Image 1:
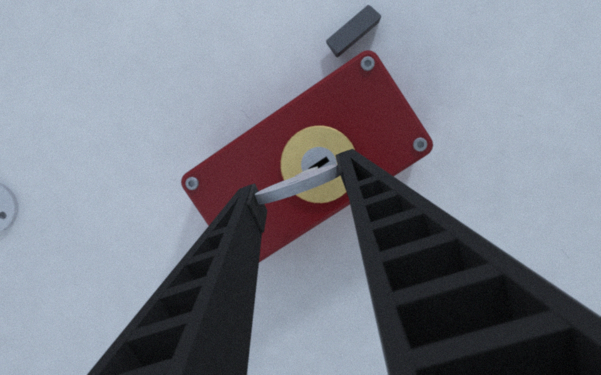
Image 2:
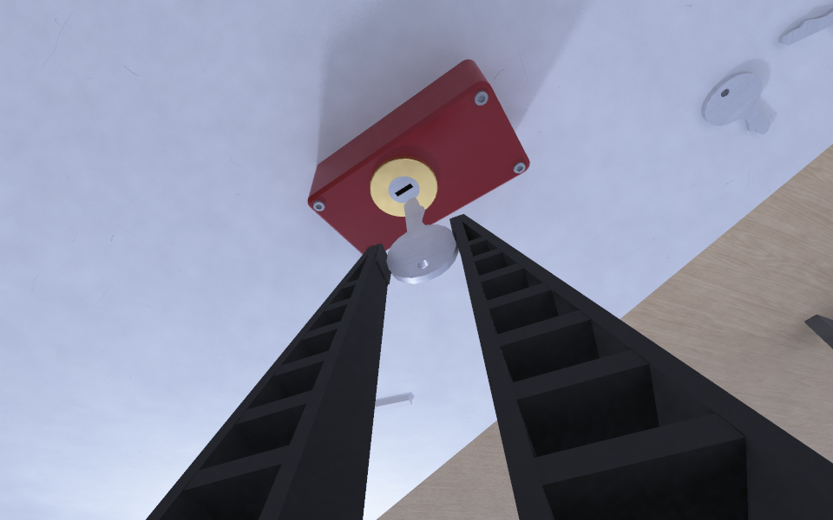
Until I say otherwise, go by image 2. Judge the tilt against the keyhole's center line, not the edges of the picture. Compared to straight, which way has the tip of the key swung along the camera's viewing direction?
Away from the camera

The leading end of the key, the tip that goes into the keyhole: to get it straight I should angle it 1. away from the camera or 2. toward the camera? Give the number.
2

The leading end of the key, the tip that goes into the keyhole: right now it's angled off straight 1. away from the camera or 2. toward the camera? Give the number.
1

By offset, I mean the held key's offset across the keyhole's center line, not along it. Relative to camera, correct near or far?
Far

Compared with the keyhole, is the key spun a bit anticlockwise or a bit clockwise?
clockwise

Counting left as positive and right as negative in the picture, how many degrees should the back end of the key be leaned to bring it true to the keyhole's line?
2°

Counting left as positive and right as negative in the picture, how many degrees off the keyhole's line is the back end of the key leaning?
-2°

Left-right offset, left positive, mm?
-3.7 mm

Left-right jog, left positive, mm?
3.7 mm
